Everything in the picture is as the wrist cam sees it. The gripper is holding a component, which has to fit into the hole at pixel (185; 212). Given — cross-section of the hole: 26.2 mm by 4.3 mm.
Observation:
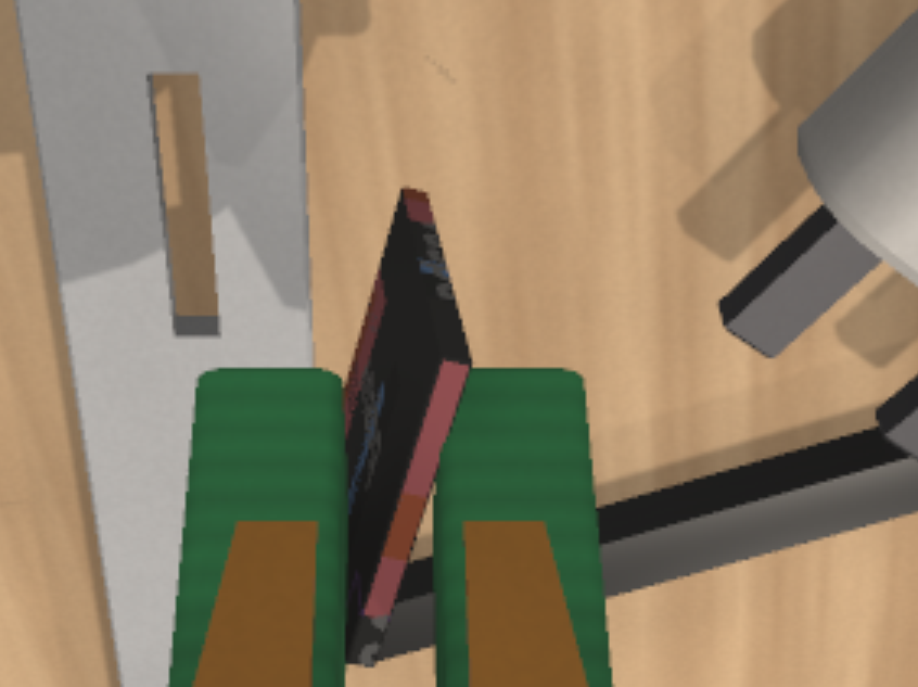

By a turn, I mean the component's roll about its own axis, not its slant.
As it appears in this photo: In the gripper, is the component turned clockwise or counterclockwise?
Clockwise

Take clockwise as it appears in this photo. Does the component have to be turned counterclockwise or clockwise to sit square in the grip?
Counterclockwise

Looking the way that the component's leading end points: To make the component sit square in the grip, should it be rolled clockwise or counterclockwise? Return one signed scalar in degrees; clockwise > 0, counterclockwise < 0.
-15

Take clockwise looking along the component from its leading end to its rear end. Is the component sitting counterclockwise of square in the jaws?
Yes
